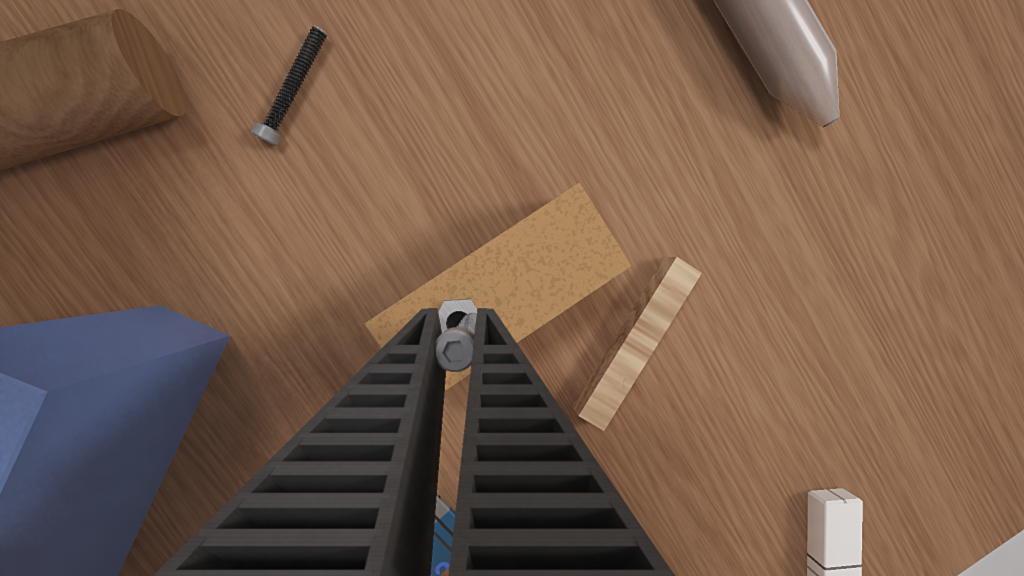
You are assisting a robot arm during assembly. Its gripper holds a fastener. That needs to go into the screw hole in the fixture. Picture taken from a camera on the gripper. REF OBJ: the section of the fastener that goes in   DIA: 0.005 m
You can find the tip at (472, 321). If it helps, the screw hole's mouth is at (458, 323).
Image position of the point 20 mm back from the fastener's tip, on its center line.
(464, 335)
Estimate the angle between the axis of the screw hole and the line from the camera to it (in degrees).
7.0
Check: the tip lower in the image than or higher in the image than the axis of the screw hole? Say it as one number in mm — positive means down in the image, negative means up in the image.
-0.5
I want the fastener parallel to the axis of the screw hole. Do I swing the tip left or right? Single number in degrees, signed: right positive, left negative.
-5.7
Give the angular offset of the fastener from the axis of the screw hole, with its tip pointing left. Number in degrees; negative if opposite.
-5.7
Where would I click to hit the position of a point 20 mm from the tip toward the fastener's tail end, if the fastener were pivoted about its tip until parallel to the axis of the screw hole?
(474, 332)
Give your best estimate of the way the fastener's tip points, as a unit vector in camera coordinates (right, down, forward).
[0.00, -0.09, 1.00]
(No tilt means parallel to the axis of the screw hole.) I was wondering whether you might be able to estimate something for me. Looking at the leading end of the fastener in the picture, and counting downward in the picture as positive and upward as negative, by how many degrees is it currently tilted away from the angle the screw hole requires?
-1.5°
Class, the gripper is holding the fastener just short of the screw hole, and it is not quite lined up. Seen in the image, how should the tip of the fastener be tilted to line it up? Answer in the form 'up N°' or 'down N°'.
down 1.5°
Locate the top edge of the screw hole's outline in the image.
(458, 310)
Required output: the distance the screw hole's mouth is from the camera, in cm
12.8 cm
